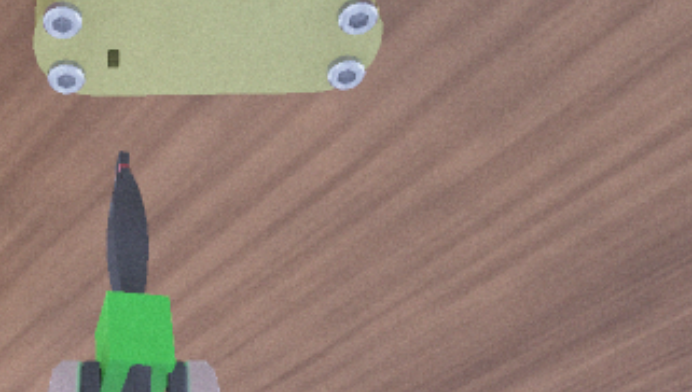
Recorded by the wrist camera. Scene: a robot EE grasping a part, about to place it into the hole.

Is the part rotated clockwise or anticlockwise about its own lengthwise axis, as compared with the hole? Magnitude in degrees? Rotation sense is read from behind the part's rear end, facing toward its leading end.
Can't tell exactly from this view: somewhere between 27° clockwise and 5° anticlockwise. A closer look or another angle would help.
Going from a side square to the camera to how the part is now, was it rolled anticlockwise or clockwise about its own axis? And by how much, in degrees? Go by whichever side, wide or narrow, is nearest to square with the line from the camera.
Unclear from this view: somewhere between 33° clockwise and 1° clockwise. A closer look or another angle would help.
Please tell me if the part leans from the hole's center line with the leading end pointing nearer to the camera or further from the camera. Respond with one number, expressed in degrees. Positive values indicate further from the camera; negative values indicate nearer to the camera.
1
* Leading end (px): (122, 159)
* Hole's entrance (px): (113, 59)
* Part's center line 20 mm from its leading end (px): (127, 252)
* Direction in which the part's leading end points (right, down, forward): [-0.05, -0.74, 0.67]
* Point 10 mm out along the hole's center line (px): (114, 95)
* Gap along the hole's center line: 25 mm
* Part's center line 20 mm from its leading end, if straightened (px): (124, 253)
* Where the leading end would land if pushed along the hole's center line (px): (119, 59)
